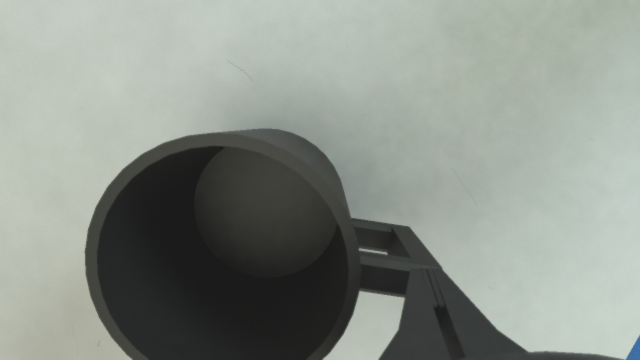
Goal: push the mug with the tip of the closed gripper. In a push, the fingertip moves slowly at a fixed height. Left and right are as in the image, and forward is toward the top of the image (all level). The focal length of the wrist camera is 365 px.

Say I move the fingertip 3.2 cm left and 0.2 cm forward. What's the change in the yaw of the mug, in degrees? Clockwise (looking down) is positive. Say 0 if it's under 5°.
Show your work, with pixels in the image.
The push goes from [422, 282] to [317, 274].
In the image, it goes mostly left.
The center of mass is at [268, 228]. Projected to the push's height, it's at [248, 265].
The push's line passes through the center of mass.
Pushing left, through the center of mass, slides it with almost no turn.
Answer: 0
